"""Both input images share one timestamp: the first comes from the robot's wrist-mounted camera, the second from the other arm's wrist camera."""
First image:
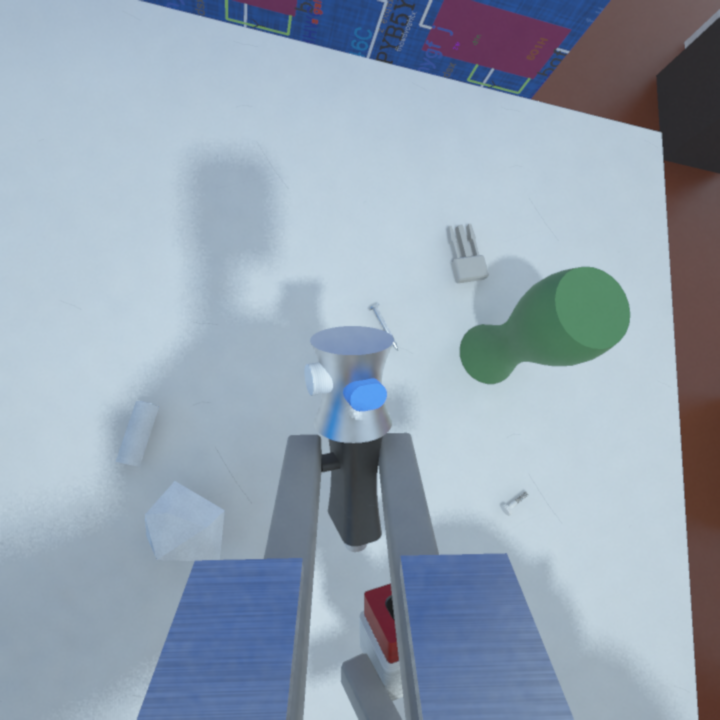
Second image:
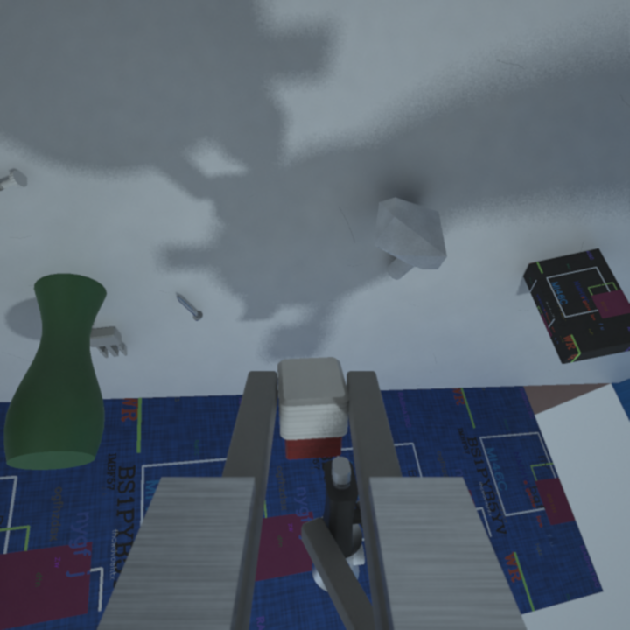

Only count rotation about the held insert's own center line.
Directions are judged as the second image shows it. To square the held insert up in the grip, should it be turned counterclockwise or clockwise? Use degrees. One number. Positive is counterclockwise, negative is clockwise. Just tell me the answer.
20

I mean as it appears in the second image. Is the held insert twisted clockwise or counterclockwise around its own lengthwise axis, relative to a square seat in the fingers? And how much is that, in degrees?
Clockwise, 20°

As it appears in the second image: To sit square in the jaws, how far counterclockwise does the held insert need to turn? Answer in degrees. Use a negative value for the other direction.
20
